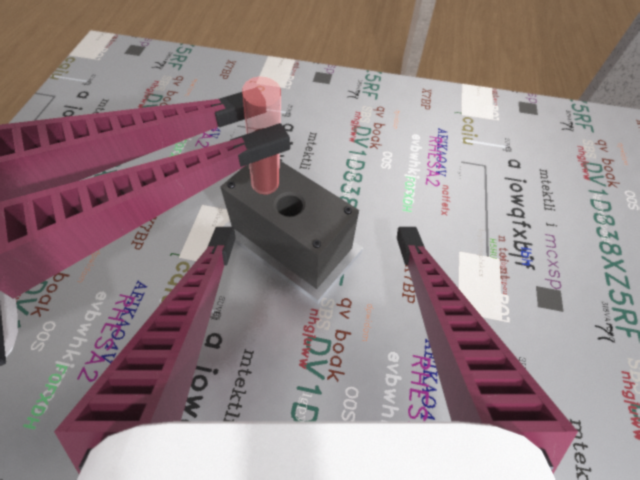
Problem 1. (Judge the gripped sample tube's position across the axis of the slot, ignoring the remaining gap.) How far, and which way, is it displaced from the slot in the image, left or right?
14 mm left
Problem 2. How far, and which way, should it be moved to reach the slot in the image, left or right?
14 mm right
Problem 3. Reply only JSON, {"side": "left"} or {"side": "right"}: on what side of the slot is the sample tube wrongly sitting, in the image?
{"side": "left"}
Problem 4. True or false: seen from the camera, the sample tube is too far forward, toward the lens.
True
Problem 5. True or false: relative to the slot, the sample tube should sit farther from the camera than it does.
True
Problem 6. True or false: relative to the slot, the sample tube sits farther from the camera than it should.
False
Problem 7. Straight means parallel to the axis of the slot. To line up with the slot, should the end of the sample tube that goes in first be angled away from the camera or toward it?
toward
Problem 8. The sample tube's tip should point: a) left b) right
b
